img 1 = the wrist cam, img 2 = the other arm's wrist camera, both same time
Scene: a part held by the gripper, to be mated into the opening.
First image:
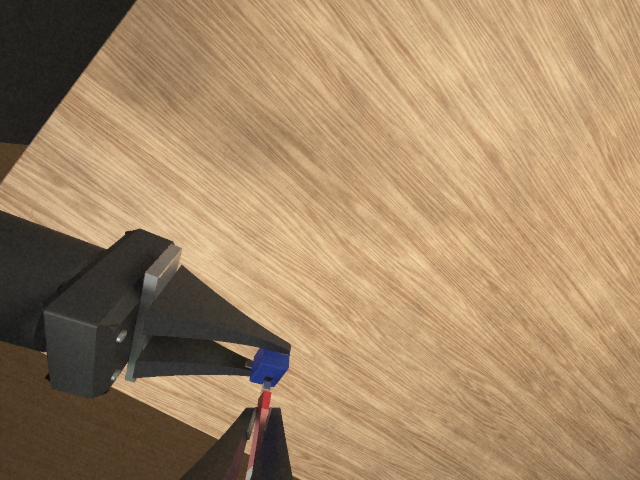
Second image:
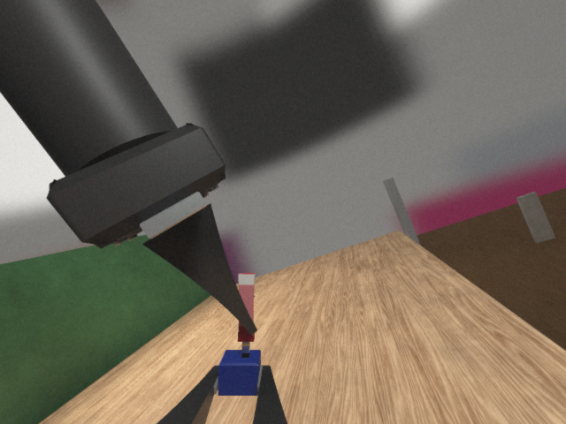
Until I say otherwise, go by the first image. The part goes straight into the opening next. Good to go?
Yes. It's lined up and straight, so slide it straight in.
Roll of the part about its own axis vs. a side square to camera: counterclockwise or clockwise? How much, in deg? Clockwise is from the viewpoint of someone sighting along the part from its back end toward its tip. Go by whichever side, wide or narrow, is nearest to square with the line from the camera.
Hard to tell from this view: somewhere between 53 deg clockwise and 9 deg counterclockwise. I'd look again from closer, or from another side.
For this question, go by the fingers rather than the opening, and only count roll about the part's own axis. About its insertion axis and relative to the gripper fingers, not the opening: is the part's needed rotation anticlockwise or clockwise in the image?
anticlockwise
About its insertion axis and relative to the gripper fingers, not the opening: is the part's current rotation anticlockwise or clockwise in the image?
clockwise
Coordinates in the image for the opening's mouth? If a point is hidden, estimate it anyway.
[267, 379]
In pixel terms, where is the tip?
[266, 382]
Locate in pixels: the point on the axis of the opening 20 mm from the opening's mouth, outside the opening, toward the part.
[261, 418]
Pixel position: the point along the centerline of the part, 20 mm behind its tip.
[260, 423]
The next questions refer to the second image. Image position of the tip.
[246, 351]
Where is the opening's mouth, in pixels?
[245, 355]
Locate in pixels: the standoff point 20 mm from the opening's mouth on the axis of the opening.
[246, 319]
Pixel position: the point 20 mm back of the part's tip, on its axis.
[246, 315]
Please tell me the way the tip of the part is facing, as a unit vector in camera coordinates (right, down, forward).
[0.00, 1.00, -0.06]
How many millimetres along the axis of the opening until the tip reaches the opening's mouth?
2.0 mm
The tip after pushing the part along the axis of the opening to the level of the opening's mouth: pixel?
[246, 355]
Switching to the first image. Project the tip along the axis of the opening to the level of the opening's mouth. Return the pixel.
[267, 379]
